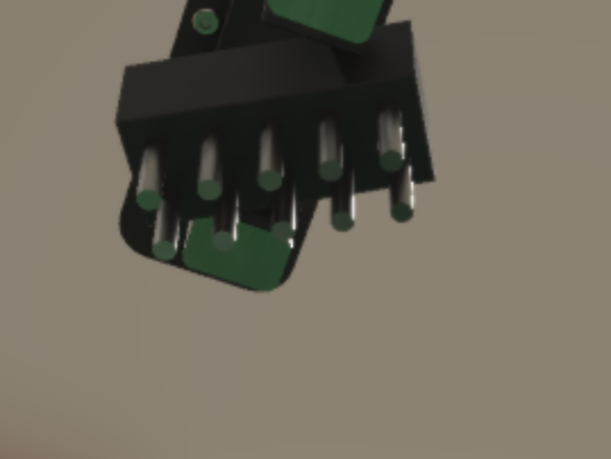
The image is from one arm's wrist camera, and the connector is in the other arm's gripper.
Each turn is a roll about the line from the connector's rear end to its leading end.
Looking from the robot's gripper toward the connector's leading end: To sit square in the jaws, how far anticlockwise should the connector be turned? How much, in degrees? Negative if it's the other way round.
30
